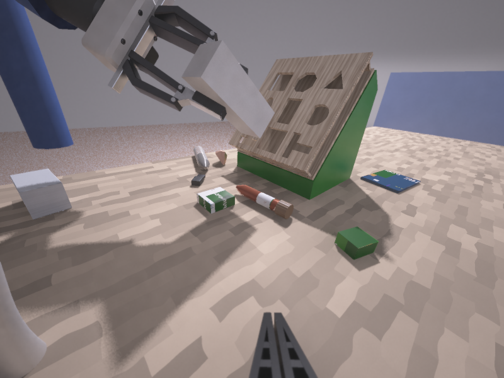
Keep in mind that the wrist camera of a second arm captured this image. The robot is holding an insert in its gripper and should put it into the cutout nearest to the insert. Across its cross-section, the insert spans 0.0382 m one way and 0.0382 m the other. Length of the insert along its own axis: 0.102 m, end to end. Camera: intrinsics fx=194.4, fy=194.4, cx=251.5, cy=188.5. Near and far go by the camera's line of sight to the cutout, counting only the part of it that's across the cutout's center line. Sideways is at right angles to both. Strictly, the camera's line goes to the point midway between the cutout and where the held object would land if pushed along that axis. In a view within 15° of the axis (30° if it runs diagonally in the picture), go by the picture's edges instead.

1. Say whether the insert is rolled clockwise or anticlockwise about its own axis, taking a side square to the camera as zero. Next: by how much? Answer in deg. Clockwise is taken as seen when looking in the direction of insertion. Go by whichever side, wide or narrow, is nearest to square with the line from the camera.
23.9° anticlockwise
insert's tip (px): (257, 123)
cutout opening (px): (271, 139)
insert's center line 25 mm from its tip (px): (246, 111)
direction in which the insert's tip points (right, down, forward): [0.54, 0.33, 0.77]
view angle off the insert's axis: 50.1°
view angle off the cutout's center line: 44.3°
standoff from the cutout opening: 42.4 mm
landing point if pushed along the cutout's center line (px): (271, 139)
